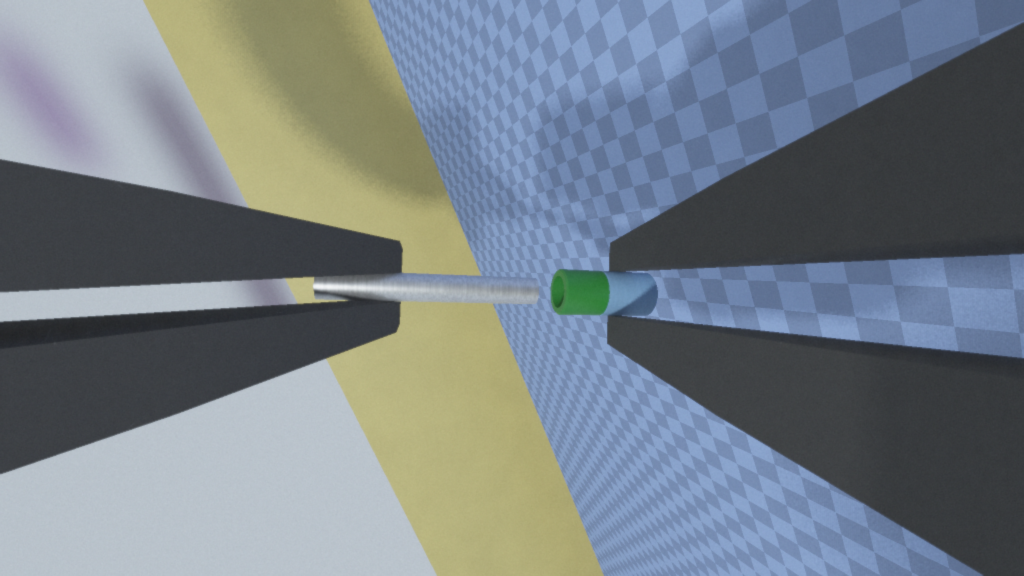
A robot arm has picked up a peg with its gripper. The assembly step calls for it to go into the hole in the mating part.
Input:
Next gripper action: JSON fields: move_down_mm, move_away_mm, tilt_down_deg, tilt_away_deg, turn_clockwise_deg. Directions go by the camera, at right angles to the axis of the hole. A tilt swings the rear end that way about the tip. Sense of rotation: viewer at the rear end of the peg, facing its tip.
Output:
{"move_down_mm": 0.0, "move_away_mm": 0.0, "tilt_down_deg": 0, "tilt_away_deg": 0, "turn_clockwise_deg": 0}
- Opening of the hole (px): (557, 291)
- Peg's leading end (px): (534, 291)
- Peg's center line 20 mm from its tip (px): (449, 288)
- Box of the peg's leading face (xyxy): [530, 277, 539, 304]
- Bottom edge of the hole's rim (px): (557, 307)
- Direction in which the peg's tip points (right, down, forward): [0.96, 0.03, 0.27]
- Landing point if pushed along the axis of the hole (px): (558, 291)
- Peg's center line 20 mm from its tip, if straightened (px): (449, 288)
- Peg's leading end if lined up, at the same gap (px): (534, 291)
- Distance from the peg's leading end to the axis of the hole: 0.0 mm
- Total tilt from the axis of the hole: 0°
